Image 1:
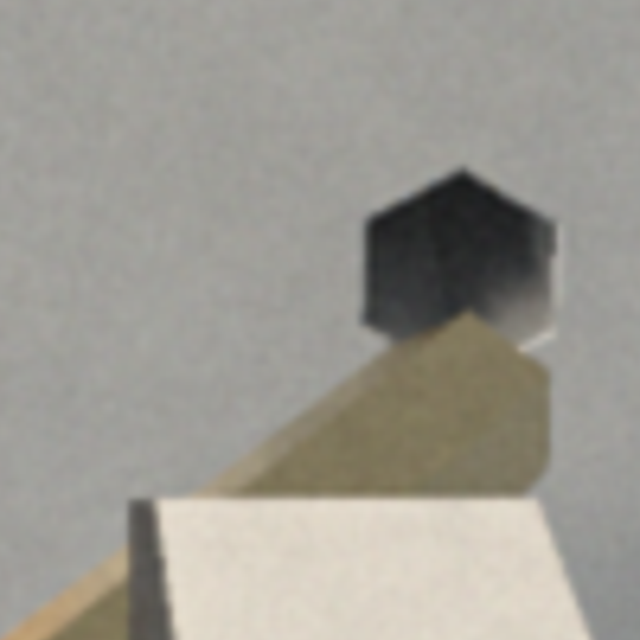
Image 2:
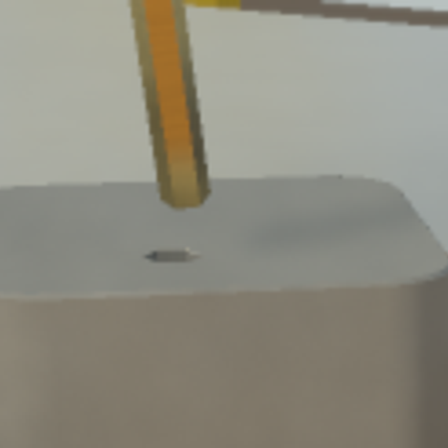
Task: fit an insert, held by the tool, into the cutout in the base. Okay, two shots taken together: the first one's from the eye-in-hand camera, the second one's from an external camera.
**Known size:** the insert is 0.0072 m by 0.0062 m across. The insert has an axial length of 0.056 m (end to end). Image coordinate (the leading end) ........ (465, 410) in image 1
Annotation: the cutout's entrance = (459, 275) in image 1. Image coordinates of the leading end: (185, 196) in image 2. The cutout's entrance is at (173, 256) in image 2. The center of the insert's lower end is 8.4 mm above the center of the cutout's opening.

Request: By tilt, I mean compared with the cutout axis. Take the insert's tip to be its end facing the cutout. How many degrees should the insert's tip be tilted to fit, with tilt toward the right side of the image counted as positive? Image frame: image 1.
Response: -17°
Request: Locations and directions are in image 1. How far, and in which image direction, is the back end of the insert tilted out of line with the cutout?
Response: 17° to the left
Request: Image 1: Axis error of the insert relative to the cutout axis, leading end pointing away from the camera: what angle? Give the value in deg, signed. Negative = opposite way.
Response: 10
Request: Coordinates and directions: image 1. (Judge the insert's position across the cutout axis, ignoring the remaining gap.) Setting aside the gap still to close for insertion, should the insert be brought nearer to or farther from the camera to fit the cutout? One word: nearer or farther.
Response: nearer
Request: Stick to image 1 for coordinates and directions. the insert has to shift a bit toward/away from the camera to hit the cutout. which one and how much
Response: toward, 2.1 mm
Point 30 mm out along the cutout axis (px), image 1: (520, 597)
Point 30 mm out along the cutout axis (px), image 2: (161, 38)
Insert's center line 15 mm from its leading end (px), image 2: (171, 100)
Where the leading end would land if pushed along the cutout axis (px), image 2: (188, 255)
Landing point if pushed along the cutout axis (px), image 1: (451, 330)
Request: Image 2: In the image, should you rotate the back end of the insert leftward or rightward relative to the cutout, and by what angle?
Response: Rightward, 5°
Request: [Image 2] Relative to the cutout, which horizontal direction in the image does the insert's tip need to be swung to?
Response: Left
